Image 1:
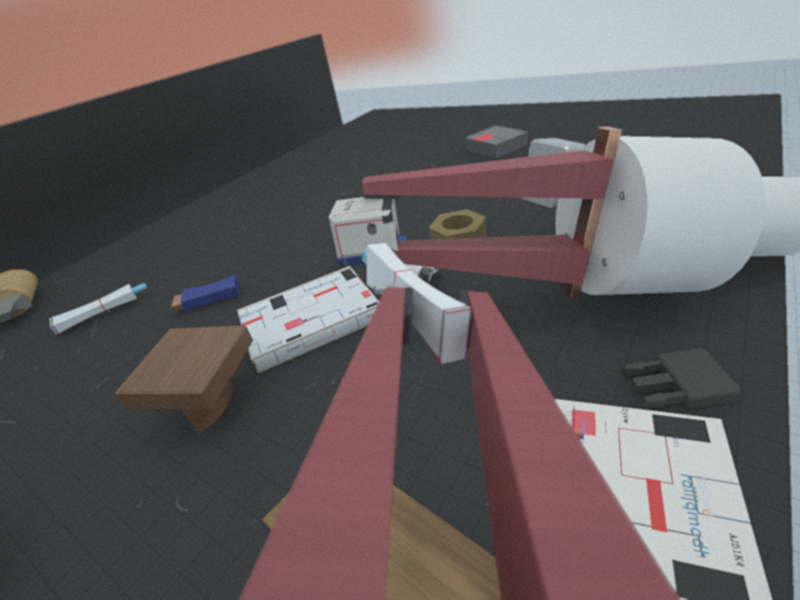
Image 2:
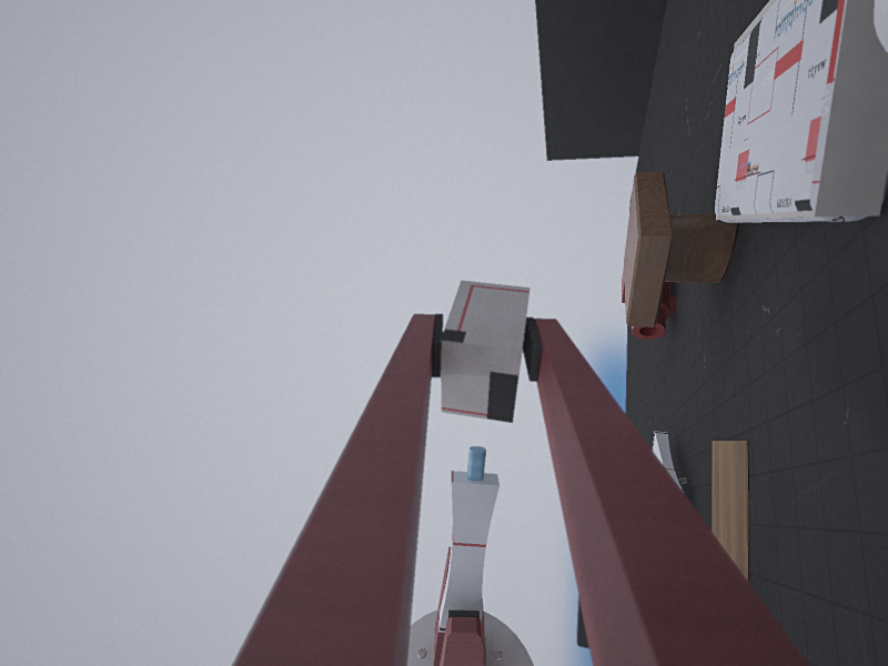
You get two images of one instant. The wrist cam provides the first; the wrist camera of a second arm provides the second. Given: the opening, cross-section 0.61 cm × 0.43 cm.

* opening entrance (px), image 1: (371,229)
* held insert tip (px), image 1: (366,255)
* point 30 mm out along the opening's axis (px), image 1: (366,254)
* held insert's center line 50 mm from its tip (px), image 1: (421,305)
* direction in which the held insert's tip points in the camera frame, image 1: [-0.41, -0.40, 0.82]
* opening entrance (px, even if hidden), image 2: (473,396)
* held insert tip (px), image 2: (477,448)
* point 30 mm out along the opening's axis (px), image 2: (470,459)
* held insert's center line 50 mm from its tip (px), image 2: (465,577)
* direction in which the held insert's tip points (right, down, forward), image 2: [0.07, -0.97, -0.24]
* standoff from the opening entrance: 25 mm
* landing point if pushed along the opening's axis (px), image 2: (481,395)
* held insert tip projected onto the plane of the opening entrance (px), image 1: (371,234)

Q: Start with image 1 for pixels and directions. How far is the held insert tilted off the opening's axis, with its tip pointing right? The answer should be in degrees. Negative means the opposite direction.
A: -23

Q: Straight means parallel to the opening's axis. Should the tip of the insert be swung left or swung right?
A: It should be swung right.

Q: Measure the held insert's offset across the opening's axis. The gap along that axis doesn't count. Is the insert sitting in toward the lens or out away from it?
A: out

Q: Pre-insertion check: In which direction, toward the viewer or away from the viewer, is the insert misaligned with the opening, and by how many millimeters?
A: Away from the viewer, 2 mm

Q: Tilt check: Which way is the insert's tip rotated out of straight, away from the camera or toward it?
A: The tip is rotated 9° away from the camera.

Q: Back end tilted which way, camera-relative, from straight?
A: Toward the camera.

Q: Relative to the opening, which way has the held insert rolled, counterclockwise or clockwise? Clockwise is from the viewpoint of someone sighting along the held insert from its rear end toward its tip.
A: clockwise

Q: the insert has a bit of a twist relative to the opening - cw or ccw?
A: cw
